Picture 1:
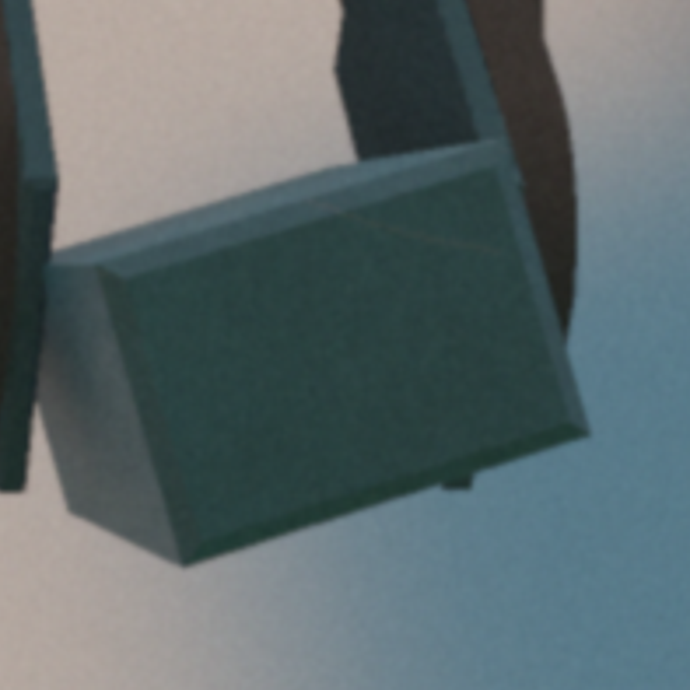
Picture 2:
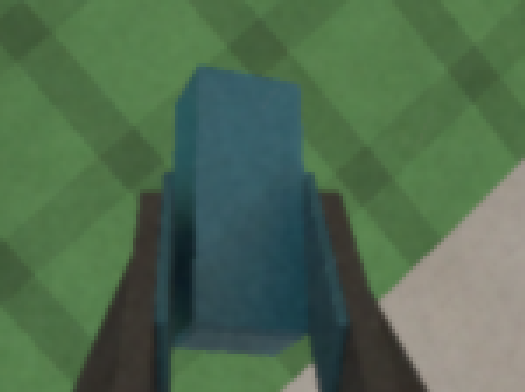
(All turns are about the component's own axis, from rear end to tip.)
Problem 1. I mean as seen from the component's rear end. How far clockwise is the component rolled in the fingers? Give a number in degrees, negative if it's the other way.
17.5
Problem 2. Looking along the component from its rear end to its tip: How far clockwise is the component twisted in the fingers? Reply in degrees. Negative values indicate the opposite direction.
17.5
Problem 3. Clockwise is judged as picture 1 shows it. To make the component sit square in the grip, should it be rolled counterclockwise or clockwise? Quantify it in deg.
Clockwise, 17.5°
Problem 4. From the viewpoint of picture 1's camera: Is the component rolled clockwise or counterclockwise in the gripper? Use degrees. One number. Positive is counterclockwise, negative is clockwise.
17.5
